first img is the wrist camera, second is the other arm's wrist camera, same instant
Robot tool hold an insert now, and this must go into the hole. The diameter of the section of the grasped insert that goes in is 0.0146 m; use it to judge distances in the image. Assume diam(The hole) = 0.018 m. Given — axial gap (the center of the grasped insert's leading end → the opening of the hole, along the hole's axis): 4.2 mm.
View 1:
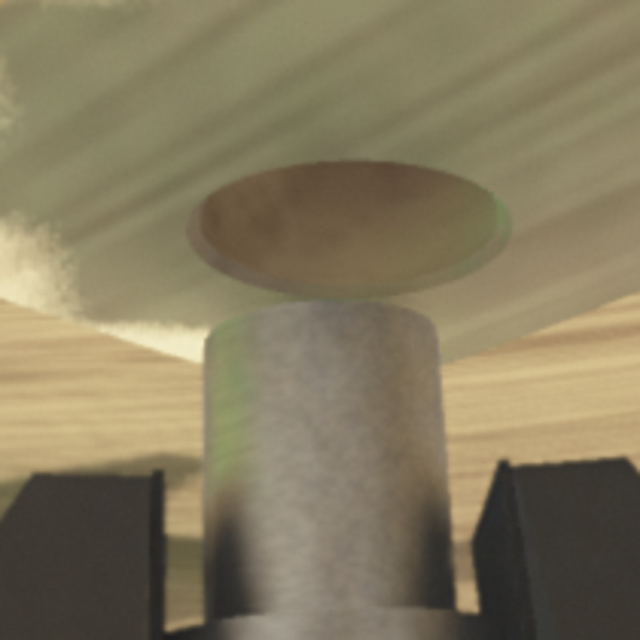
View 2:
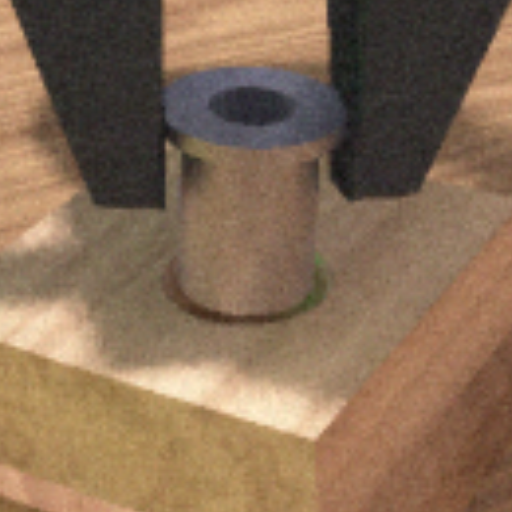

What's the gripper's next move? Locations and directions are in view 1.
Tilt the insert's rear end 3° left, pivoting on its leading end. Move the insert 1.7 mm right and 7.0 mm toward the camera. Then push it straight in.
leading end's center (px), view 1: (320, 343)
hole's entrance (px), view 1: (349, 236)
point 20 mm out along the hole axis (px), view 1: (344, 566)
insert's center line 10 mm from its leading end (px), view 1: (326, 496)
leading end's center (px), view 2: (246, 279)
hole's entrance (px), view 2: (247, 279)
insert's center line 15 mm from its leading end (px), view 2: (250, 155)
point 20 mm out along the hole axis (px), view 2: (242, 118)
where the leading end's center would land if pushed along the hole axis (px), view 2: (247, 312)
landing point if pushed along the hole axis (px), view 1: (321, 282)
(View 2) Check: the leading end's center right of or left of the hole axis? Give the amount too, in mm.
left, 0.1 mm
